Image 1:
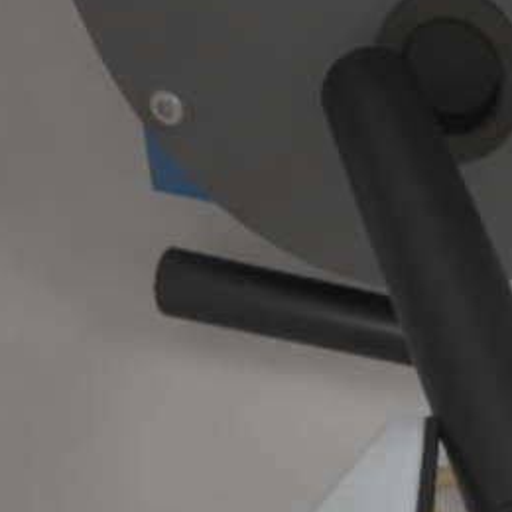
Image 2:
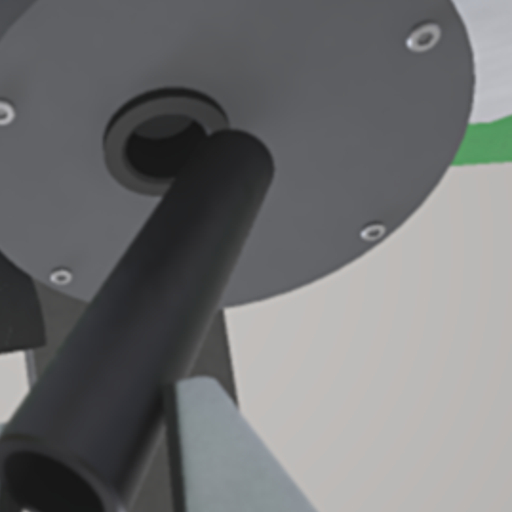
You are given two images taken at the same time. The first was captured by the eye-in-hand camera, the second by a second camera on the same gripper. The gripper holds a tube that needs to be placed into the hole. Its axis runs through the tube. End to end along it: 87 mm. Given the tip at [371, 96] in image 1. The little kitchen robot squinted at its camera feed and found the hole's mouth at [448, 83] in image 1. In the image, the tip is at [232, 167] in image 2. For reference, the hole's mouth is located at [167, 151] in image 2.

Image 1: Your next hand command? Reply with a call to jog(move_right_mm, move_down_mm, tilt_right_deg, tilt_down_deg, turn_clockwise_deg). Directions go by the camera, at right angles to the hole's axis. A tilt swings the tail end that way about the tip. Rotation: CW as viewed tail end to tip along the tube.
jog(13.7, 0.7, -20, -21, 0)
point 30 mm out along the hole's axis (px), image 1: [438, 132]
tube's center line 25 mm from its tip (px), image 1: [409, 191]
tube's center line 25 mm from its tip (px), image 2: [200, 224]
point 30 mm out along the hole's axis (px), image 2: [184, 245]
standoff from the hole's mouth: 11.3 mm
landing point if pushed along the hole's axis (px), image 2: [223, 134]
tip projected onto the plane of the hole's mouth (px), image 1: [379, 79]
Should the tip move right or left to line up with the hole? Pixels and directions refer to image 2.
left
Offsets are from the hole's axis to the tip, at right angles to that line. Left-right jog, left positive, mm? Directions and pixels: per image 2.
13.7 mm
